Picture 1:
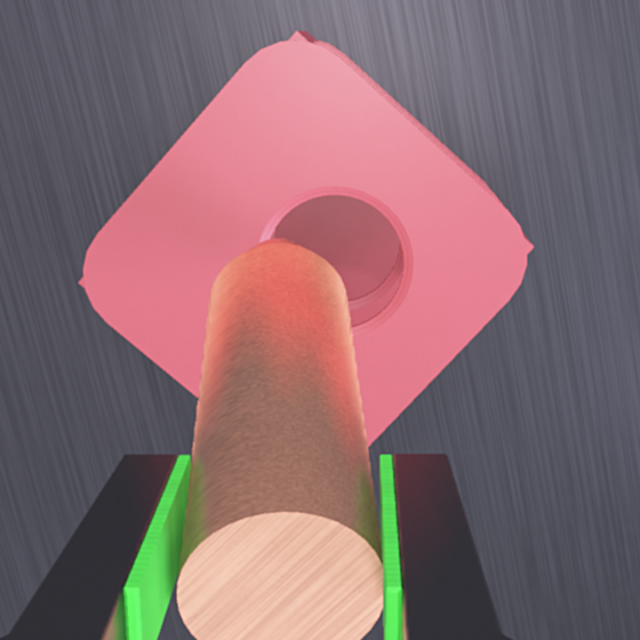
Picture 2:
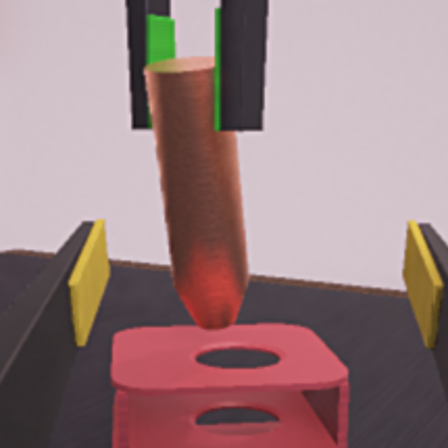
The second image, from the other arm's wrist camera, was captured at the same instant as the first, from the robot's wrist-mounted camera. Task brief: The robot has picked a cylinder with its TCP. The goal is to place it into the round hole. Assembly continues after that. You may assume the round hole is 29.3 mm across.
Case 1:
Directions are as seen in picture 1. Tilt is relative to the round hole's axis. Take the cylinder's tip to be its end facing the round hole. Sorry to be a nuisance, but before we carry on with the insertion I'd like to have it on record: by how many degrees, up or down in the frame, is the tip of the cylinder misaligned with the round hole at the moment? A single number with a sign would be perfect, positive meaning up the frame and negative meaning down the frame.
+14°
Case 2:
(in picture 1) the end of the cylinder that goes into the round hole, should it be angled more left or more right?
right
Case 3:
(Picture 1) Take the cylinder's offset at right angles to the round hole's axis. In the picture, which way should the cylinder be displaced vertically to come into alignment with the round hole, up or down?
Down
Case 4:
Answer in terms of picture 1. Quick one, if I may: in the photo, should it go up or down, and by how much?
Down, 1.4 mm
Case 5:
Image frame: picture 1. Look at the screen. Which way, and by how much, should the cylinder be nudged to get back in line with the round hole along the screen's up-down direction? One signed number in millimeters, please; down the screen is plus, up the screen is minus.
+1.4 mm
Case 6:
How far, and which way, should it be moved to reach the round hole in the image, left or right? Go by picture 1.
11.2 mm right
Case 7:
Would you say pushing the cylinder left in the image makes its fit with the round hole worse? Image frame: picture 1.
Yes
